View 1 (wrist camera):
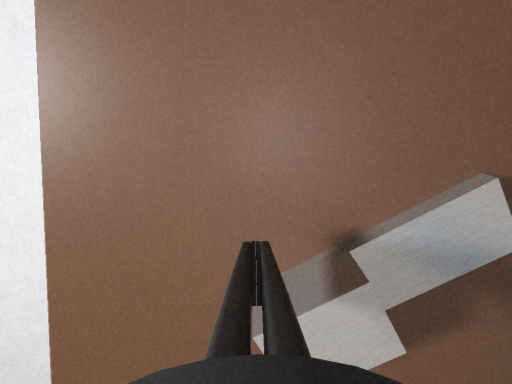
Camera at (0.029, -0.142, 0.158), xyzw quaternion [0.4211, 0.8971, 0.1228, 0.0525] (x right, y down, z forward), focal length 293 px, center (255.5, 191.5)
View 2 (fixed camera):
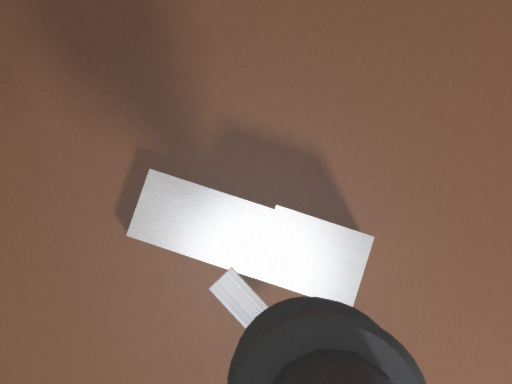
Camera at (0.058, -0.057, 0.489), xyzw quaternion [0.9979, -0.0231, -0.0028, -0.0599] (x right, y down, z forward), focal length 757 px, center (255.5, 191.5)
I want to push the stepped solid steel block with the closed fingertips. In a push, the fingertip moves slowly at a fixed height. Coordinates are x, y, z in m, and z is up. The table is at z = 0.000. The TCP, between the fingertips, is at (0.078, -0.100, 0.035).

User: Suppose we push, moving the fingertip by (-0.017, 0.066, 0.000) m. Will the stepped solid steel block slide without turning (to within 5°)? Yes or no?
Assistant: No
